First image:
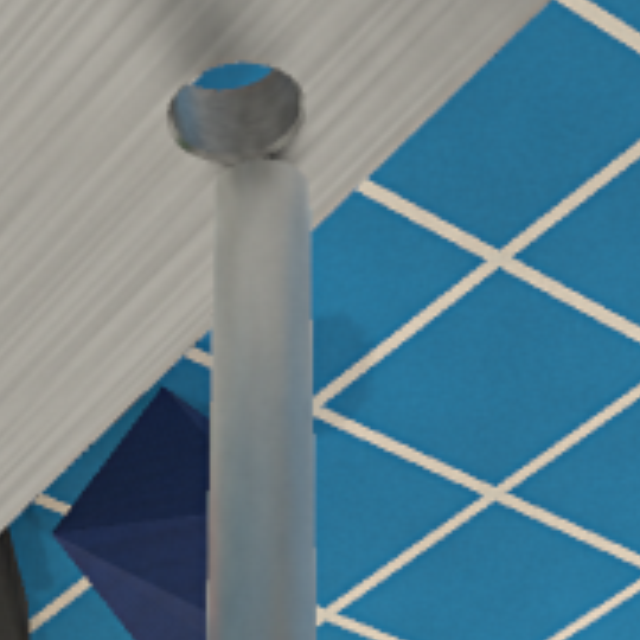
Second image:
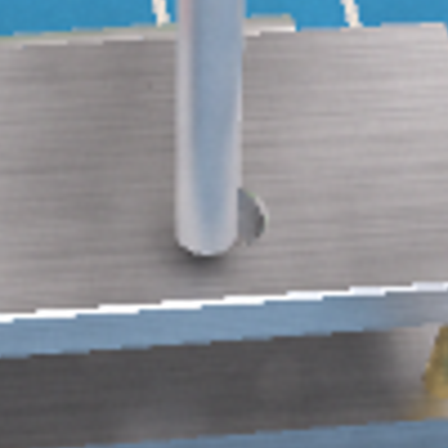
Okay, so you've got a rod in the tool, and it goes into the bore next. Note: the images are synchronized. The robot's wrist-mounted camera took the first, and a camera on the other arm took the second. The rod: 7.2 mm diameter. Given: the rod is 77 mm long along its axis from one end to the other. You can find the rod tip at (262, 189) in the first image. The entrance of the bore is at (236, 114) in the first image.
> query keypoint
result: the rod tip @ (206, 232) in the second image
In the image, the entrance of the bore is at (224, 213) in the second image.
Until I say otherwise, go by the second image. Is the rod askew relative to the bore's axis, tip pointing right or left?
Right
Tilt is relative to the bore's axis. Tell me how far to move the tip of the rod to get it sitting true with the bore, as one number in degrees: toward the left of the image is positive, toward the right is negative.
7°
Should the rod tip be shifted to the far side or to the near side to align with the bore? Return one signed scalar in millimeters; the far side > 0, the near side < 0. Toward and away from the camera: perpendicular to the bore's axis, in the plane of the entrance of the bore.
6
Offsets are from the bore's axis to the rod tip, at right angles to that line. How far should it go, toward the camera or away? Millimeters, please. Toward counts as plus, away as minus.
-6 mm
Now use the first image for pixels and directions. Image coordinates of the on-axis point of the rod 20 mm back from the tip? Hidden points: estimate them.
(261, 407)
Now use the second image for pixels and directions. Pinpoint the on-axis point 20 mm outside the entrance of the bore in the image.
(249, 101)
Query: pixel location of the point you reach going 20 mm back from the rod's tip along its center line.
(208, 112)
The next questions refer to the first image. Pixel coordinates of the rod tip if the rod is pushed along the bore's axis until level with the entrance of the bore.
(258, 165)
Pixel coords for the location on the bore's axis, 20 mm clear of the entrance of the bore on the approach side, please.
(269, 317)
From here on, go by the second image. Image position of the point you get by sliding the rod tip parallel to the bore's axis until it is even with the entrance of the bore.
(203, 245)
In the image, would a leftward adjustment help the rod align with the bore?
No
